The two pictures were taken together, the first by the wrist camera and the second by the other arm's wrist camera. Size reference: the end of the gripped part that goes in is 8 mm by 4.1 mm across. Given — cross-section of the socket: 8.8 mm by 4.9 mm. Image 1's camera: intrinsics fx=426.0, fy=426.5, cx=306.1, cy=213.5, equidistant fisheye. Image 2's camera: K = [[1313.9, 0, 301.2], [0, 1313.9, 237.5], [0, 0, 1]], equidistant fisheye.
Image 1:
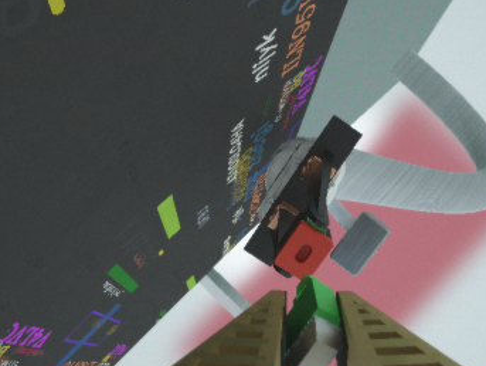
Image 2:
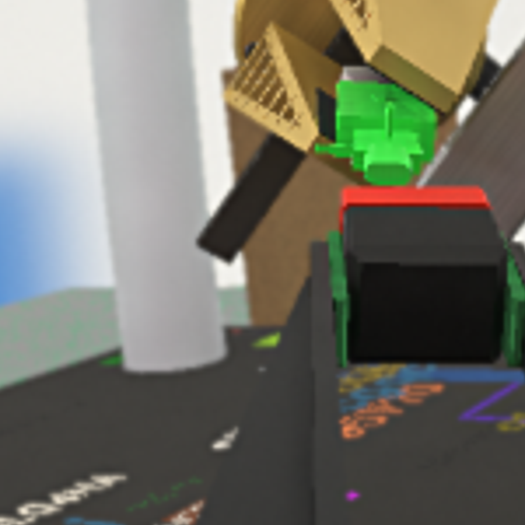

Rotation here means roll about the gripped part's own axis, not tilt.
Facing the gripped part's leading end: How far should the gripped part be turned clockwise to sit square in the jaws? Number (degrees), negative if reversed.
30
